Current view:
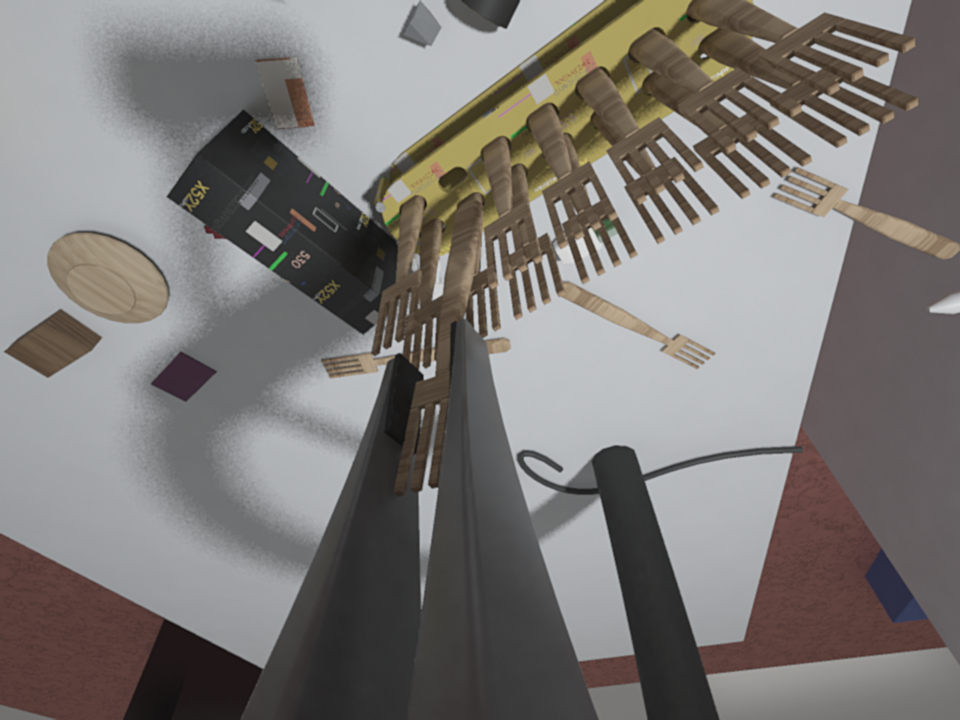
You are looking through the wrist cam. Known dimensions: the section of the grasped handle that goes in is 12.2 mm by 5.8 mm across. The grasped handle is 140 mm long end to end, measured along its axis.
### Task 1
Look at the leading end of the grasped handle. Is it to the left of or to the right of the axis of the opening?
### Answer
Right

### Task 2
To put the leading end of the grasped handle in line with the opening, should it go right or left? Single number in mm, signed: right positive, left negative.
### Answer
-7.9

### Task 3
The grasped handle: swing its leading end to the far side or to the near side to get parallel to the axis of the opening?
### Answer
Far side

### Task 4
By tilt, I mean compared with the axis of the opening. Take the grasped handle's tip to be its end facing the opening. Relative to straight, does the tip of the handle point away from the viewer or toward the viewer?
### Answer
toward

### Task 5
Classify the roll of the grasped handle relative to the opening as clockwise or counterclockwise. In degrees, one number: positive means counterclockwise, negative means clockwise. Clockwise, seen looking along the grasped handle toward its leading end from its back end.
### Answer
-4

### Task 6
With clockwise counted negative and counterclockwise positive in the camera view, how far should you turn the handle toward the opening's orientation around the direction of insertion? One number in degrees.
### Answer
+4°

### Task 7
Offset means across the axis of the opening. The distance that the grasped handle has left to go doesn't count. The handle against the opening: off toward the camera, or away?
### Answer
away

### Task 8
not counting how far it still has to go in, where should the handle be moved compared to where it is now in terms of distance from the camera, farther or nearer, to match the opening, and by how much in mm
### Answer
nearer, 1.0 mm

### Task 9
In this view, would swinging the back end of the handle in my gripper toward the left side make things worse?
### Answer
Yes

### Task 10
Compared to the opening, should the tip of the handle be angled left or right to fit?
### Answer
Left.

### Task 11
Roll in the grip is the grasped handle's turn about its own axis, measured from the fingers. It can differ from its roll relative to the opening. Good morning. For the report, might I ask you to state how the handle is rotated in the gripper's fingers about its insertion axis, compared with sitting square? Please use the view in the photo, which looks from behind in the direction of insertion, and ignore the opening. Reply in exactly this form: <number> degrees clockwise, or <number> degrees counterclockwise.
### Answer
4 degrees clockwise

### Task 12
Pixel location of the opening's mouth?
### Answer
(452, 179)

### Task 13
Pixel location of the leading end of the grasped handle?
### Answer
(470, 205)

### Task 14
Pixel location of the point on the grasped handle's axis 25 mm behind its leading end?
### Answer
(465, 236)

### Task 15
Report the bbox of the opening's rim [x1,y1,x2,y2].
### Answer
[438, 166, 467, 192]

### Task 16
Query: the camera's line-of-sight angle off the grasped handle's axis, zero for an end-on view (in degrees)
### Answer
30

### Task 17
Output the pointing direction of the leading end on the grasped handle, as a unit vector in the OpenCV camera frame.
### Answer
[0.07, -0.73, 0.68]

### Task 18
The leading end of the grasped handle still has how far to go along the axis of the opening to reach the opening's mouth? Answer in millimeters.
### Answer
25.4 mm

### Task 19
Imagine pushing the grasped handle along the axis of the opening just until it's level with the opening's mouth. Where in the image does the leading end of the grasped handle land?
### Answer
(469, 181)

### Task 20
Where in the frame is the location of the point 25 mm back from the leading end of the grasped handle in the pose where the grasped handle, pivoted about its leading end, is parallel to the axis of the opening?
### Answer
(471, 232)
